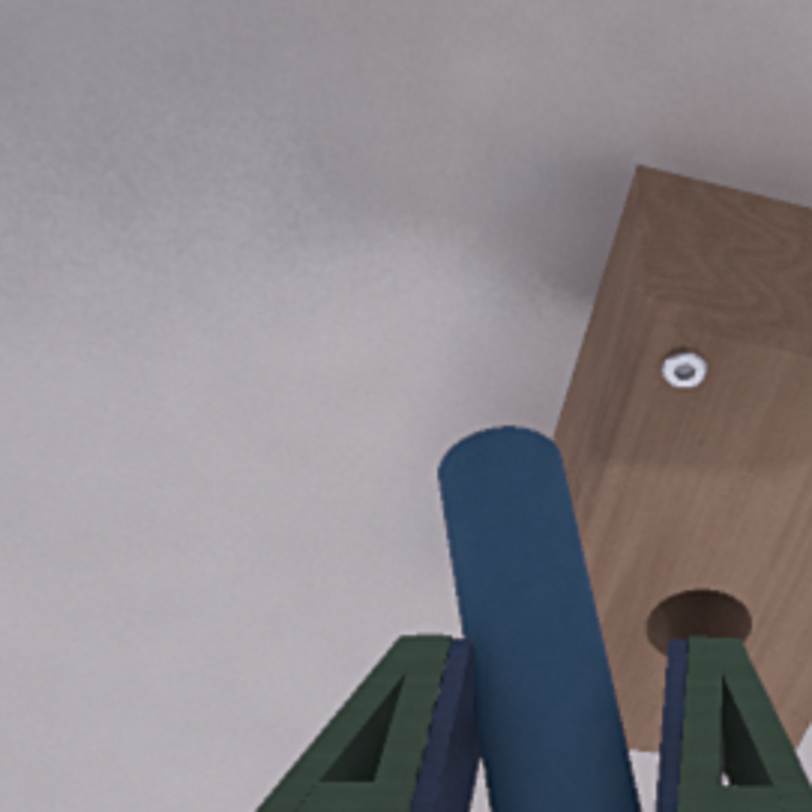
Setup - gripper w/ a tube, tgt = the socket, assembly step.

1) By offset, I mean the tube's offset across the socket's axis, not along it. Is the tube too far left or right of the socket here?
left
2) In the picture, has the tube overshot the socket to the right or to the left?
It has overshot to the left.
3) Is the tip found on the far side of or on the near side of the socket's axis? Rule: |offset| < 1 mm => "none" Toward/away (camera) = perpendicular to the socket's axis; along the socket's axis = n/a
Near side
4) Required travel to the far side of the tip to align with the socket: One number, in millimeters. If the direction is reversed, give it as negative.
31
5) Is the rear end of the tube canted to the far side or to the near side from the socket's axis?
Far side
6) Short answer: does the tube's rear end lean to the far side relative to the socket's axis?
Yes
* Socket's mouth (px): (698, 626)
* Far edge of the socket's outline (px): (697, 662)
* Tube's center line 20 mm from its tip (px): (533, 639)
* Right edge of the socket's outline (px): (752, 625)
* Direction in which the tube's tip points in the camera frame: [-0.25, -0.75, 0.61]
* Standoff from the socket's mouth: 8 mm
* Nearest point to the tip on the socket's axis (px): (703, 682)
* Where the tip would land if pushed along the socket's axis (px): (504, 414)
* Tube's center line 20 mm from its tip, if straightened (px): (491, 624)
